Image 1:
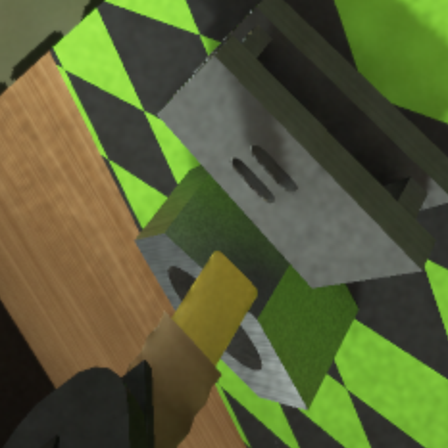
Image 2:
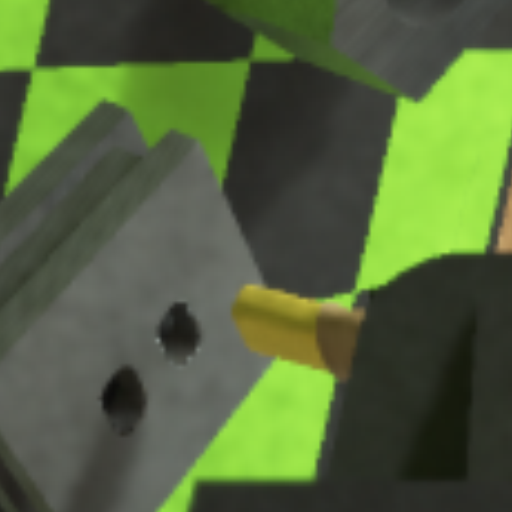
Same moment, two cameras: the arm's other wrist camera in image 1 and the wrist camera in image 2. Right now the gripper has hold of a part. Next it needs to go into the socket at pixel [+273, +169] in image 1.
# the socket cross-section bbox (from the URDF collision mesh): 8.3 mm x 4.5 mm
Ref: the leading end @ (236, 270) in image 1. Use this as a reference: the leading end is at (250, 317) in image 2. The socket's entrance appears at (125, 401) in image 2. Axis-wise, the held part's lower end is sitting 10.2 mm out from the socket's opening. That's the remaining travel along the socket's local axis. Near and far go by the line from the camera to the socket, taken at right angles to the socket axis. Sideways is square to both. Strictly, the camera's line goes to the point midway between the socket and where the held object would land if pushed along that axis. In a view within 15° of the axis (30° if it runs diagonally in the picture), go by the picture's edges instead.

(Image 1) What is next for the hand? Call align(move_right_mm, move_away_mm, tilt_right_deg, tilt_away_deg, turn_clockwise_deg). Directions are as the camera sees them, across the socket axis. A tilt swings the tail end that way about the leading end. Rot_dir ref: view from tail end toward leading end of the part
align(-3.5, -12.7, -2, -9, 0)
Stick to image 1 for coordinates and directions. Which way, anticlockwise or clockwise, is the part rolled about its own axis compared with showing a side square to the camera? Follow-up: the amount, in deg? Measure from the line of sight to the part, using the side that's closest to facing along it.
12 degrees clockwise
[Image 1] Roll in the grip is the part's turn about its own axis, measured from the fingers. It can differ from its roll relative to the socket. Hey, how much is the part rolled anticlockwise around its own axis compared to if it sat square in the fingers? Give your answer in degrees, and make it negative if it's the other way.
21
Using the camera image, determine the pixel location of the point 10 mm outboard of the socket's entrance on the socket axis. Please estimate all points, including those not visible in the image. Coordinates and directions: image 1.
(234, 225)
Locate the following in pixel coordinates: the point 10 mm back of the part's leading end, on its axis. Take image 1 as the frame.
(196, 336)
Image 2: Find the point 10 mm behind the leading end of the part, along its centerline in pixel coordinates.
(329, 339)
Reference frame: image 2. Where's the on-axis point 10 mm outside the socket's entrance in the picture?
(192, 441)
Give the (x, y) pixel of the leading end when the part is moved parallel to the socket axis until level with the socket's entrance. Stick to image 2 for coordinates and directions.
(180, 281)
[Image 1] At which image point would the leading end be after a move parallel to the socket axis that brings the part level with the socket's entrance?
(273, 213)
